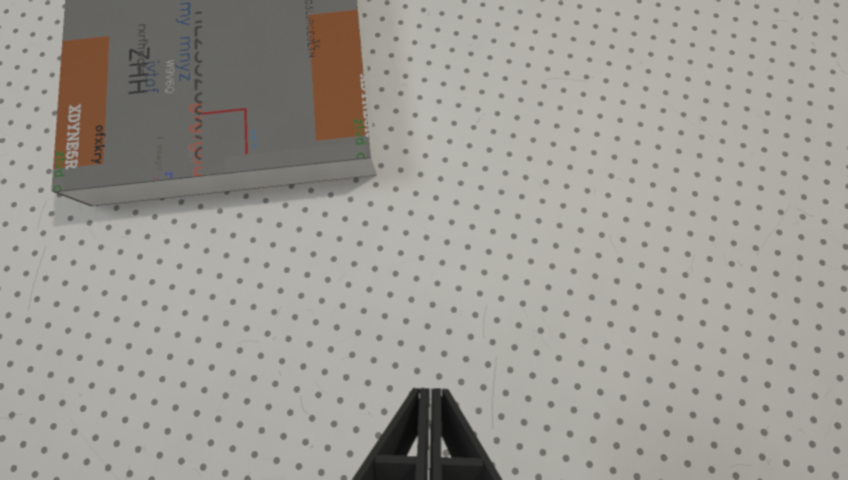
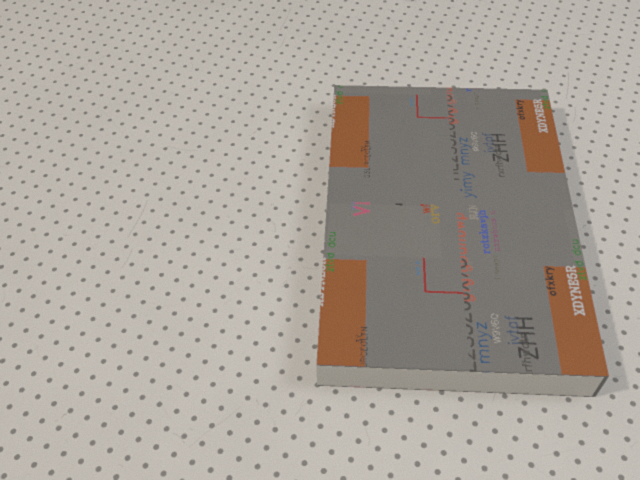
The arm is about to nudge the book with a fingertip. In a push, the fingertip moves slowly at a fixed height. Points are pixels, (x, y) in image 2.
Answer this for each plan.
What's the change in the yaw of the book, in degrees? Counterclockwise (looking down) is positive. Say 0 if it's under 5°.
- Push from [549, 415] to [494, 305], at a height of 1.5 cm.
0
